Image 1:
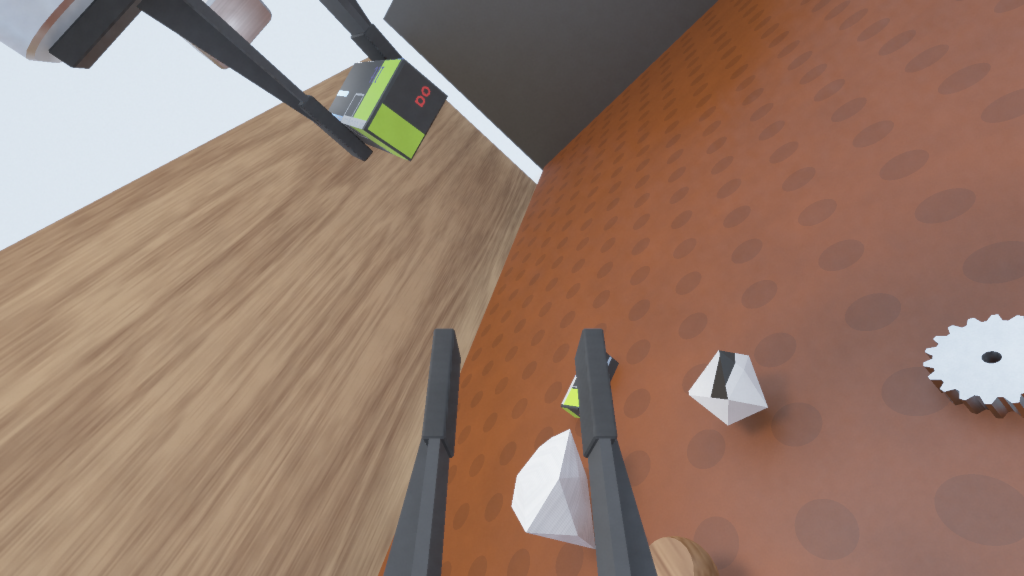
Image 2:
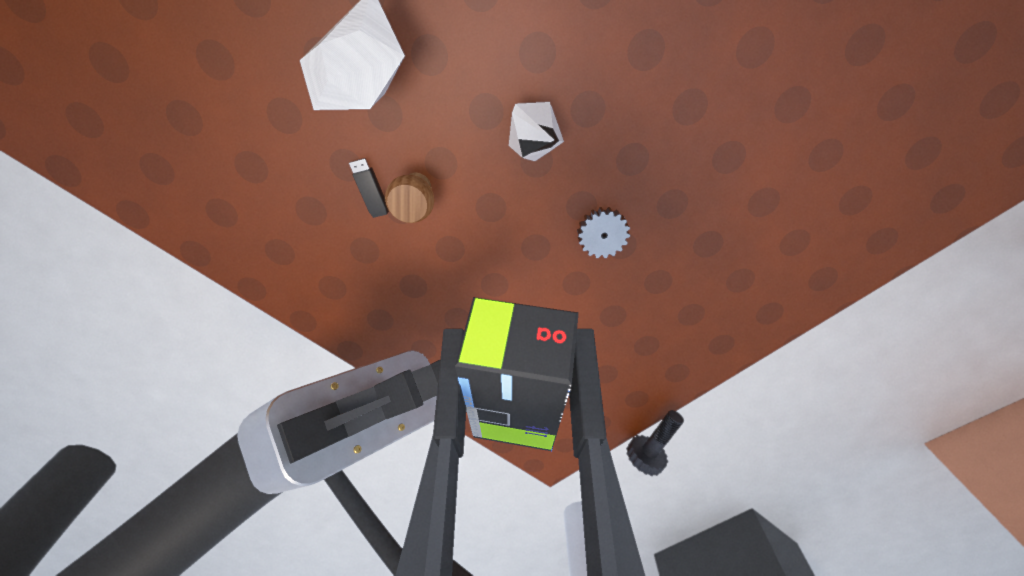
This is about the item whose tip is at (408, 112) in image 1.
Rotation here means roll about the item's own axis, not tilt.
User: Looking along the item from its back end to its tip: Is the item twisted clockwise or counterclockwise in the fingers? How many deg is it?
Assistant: clockwise, 9.8°
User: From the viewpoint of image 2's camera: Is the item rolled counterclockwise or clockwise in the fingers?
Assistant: clockwise
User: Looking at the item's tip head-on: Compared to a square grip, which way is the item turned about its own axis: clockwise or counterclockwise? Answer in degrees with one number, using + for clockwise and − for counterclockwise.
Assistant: -9.8
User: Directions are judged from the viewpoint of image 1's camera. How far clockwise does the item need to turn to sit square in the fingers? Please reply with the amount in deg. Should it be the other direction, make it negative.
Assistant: 9.8
